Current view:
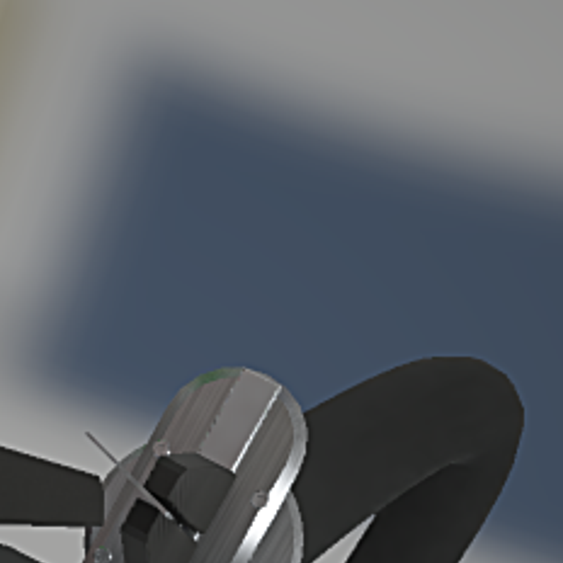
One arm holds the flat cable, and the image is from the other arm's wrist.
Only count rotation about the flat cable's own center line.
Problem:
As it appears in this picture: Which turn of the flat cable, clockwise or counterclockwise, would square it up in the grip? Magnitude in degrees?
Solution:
Counterclockwise, 17°
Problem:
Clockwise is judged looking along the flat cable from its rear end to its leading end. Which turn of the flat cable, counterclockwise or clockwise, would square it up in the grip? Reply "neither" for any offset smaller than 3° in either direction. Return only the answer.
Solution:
Clockwise
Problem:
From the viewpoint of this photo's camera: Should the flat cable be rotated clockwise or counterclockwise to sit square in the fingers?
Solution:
Counterclockwise
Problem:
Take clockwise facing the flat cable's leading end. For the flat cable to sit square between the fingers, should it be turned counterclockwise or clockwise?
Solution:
Counterclockwise
